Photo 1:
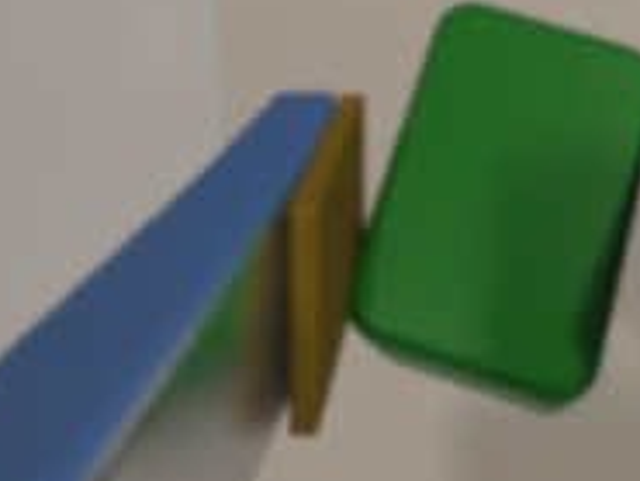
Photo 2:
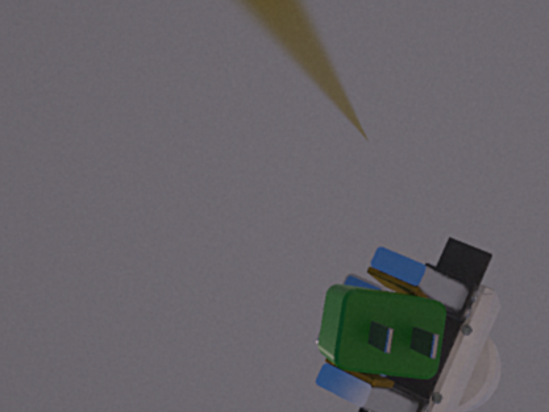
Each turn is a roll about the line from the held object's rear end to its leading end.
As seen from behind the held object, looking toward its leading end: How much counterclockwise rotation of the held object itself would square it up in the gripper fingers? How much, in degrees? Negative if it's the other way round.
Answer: 17

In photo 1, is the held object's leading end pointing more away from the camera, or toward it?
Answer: Away

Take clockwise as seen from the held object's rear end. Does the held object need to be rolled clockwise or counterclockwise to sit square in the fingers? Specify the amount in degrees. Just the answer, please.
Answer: Counterclockwise, 17°

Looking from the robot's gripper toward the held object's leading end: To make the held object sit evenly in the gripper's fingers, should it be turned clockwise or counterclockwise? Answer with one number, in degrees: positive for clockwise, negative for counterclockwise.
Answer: -17

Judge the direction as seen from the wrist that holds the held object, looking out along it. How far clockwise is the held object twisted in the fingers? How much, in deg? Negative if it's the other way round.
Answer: 17
